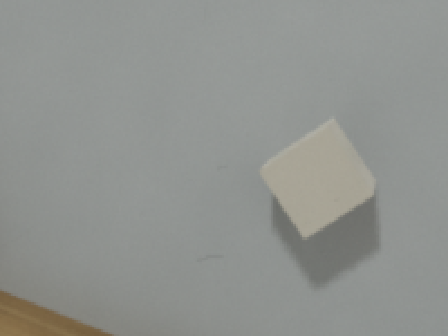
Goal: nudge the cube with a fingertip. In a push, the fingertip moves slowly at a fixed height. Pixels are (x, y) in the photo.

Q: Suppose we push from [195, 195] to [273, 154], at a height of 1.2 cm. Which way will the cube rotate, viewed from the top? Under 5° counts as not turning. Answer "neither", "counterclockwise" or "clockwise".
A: clockwise
